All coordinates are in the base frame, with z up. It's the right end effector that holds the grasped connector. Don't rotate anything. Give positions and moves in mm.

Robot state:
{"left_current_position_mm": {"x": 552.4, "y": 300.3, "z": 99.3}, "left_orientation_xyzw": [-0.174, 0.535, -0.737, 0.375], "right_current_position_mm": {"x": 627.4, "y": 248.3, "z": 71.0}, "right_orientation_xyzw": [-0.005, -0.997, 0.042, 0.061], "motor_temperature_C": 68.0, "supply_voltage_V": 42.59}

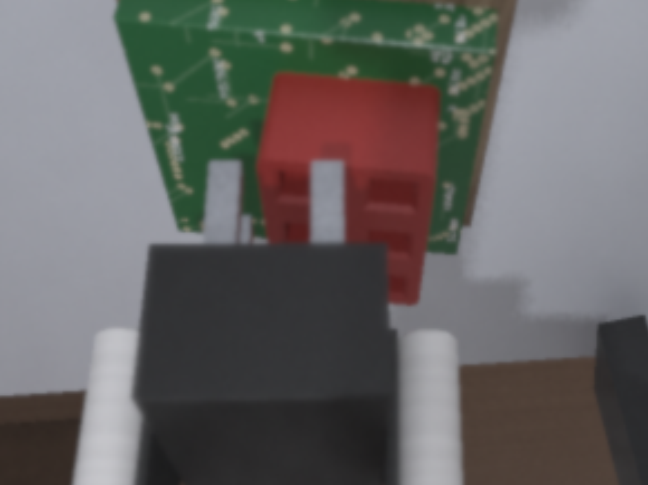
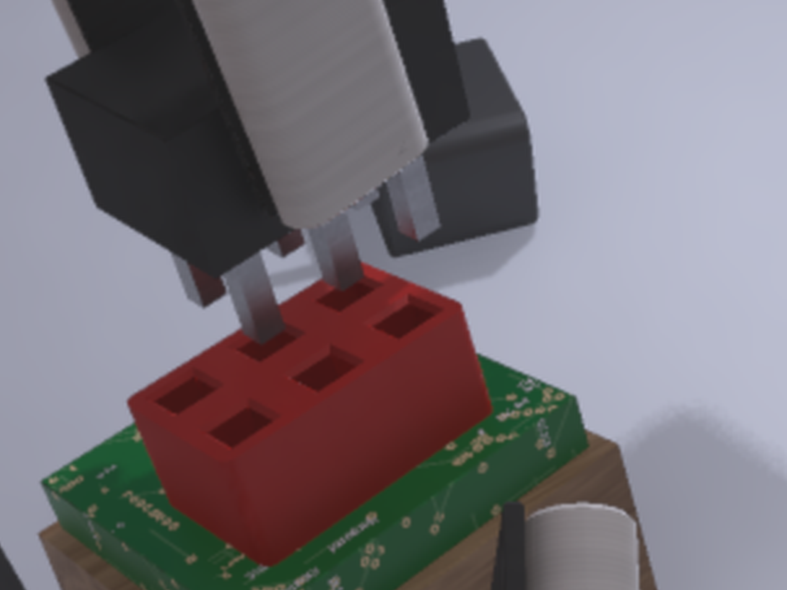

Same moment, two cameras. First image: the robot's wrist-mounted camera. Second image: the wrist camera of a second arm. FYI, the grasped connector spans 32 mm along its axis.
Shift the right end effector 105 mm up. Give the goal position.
{"x": 627.4, "y": 248.3, "z": 176.0}

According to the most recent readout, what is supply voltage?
42.59 V
